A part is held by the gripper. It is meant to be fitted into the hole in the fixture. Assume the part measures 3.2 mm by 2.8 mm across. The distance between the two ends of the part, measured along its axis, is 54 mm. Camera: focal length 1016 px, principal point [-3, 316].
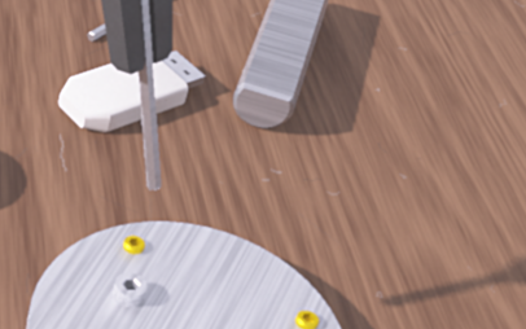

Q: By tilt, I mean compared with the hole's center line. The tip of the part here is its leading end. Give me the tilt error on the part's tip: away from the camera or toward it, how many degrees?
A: Toward the camera, 11°

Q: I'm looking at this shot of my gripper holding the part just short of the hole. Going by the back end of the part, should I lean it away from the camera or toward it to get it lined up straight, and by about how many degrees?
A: Toward the camera, 11°

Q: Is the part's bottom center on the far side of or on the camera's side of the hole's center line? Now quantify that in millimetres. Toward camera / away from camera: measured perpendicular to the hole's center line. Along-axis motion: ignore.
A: 1.9 mm to the far side

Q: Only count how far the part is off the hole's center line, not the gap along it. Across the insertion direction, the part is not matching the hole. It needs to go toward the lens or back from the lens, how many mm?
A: Toward the lens, 1.9 mm.

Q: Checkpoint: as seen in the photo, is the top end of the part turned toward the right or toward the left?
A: left

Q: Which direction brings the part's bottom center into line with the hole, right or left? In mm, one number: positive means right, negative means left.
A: 0.8

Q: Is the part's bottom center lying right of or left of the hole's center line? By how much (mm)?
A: 0.8 mm left

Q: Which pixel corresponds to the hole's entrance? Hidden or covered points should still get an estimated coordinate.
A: [131, 284]

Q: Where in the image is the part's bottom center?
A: [154, 187]

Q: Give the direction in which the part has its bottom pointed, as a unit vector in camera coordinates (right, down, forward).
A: [0.15, 0.81, 0.56]

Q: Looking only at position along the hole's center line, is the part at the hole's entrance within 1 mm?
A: no

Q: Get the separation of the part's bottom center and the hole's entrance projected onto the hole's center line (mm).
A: 28.9

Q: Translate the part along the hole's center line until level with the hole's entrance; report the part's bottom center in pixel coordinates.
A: [129, 277]

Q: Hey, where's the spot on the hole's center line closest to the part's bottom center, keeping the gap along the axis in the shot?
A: [156, 193]
